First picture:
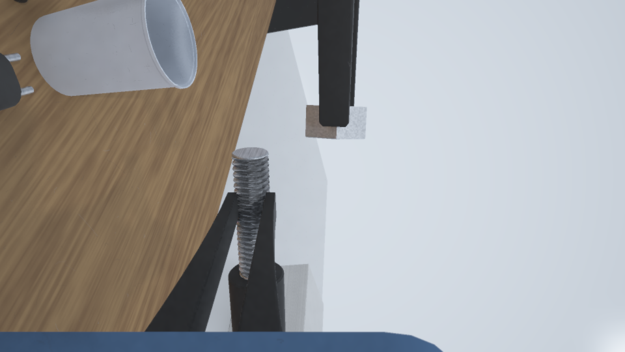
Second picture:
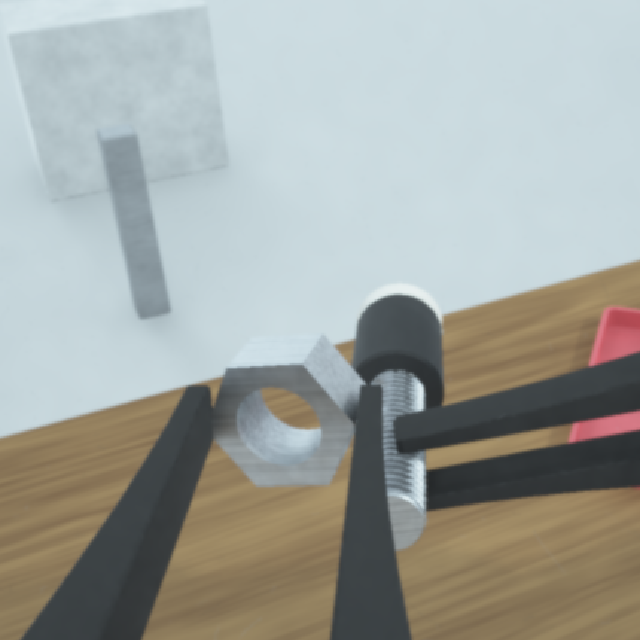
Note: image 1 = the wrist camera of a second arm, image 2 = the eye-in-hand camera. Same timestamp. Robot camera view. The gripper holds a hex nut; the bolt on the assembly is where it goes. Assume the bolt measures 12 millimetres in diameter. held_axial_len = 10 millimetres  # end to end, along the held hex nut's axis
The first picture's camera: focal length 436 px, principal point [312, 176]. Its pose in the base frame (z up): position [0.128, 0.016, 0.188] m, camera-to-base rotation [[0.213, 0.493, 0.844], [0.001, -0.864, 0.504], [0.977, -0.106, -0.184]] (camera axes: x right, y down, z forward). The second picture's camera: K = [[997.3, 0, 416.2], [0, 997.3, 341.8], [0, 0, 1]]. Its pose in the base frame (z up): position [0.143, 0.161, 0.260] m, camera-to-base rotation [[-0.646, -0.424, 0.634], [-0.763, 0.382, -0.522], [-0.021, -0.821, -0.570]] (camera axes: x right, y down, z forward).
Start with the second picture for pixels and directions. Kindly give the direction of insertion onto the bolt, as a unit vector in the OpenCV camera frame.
[0.00, -0.43, 0.90]
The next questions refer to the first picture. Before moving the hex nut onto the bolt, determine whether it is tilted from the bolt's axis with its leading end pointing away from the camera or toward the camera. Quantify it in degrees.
Toward, 11.1 degrees
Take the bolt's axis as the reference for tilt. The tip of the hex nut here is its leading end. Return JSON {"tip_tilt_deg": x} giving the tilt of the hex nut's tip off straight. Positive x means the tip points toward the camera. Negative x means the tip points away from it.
{"tip_tilt_deg": 11.1}
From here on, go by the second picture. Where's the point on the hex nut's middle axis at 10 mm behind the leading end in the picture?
[279, 426]
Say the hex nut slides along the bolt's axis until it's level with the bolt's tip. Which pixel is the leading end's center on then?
[302, 385]
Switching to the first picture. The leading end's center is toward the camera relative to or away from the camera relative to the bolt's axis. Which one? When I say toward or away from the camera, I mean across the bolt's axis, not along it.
Away
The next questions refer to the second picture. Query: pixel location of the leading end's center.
[300, 393]
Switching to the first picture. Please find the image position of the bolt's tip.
[250, 152]
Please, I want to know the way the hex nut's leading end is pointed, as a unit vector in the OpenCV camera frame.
[-0.03, 0.99, 0.15]
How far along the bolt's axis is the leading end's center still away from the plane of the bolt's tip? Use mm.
2.6 mm
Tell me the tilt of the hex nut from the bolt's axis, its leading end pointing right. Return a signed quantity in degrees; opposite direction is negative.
-2.4
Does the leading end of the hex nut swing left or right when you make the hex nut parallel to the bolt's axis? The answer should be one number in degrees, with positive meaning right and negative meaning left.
2.4
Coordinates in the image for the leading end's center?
[334, 137]
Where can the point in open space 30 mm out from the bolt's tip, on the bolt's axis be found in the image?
[245, 53]
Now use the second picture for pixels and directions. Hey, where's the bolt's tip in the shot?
[389, 523]
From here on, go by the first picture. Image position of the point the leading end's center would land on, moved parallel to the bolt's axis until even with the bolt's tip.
[334, 144]
